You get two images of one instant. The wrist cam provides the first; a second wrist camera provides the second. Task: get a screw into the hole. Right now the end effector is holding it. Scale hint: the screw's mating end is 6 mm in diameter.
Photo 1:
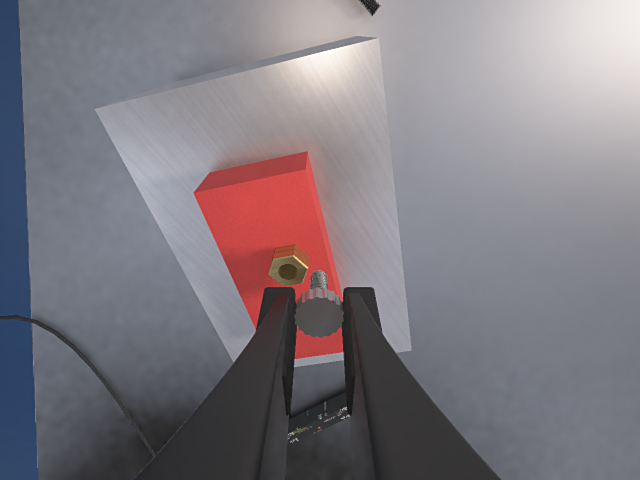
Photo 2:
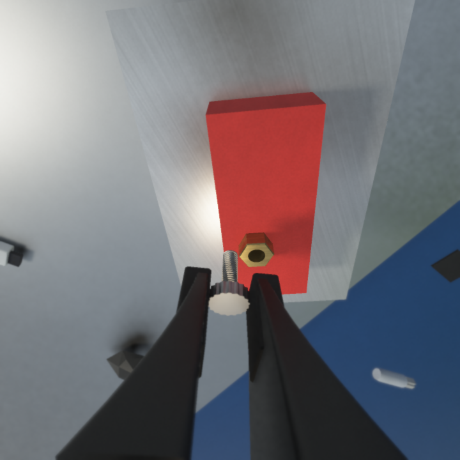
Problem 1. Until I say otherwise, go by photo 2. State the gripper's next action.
Tilt the screw's back end 8° toward the camera, pivoting on its tip. Move the screw 10 mm right and 3 mm away from the camera. Then slide it straight in.
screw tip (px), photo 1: (319, 277)
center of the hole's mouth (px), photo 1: (288, 272)
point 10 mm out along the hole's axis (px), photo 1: (285, 290)
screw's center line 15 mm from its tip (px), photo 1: (319, 302)
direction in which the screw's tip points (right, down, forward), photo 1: [0.00, -0.41, 0.91]
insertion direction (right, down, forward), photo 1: [0.00, -0.53, 0.85]
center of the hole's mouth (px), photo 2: (256, 255)
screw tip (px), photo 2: (230, 254)
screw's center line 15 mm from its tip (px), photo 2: (229, 286)
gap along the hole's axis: 2 mm
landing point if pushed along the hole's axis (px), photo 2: (230, 251)
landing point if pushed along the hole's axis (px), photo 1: (319, 273)
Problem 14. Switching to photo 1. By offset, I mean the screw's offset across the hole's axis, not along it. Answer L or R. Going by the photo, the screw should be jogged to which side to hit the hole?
L
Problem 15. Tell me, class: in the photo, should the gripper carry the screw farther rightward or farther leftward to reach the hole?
It should carry it farther leftward.
